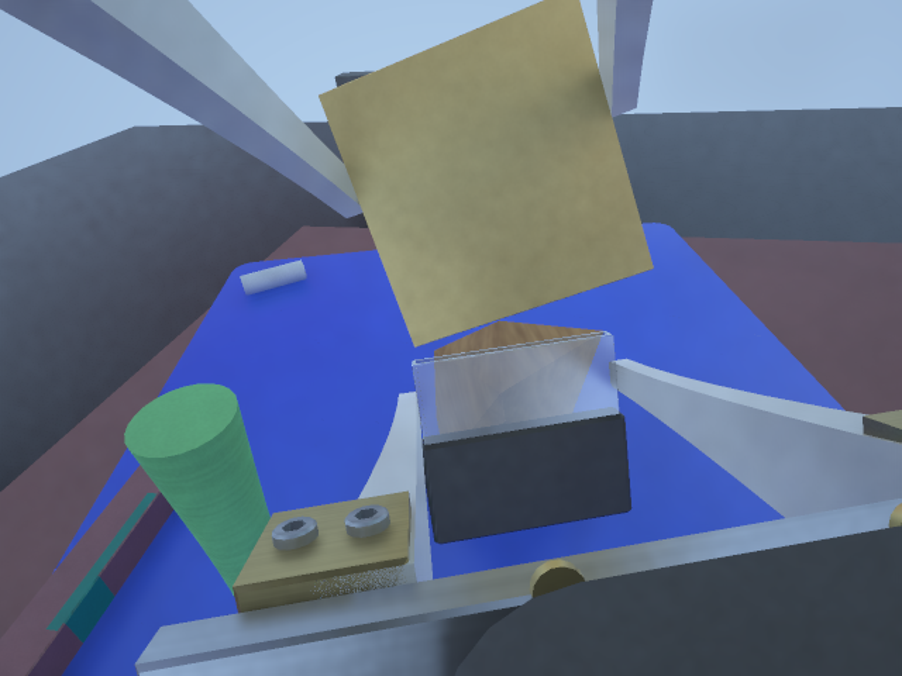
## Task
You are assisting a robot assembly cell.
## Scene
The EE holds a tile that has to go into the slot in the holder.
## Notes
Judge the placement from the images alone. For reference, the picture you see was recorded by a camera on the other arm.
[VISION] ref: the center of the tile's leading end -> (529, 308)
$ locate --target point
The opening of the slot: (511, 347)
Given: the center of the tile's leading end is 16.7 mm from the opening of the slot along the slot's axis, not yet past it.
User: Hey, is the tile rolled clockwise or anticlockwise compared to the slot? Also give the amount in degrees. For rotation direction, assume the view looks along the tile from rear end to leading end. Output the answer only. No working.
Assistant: 10° clockwise

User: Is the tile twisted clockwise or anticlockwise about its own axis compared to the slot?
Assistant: clockwise

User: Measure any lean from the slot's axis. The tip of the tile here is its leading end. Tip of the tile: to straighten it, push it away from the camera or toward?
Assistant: Toward

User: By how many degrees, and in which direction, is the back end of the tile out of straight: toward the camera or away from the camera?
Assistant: 2°, toward the camera

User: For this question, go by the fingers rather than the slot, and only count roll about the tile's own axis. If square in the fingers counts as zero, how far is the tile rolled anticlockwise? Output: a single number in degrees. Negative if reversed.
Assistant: 3

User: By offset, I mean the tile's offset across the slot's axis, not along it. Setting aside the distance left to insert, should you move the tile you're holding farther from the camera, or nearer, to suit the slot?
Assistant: Farther

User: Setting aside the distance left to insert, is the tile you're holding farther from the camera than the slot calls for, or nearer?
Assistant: Nearer

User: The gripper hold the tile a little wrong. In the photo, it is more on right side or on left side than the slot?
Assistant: Right side

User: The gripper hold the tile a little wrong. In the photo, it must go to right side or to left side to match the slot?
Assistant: Left side

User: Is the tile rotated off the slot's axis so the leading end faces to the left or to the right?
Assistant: right

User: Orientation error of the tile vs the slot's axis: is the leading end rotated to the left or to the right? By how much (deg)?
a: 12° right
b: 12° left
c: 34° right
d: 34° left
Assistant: a

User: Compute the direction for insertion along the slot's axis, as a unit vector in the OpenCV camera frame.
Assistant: [0.14, 0.97, 0.21]

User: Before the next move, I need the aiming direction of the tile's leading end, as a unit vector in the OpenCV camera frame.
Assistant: [0.34, 0.92, 0.21]

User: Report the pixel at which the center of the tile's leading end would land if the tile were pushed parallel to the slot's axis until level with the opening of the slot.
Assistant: (537, 378)

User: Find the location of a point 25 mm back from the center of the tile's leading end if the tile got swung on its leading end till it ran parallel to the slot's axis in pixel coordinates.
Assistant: (517, 196)
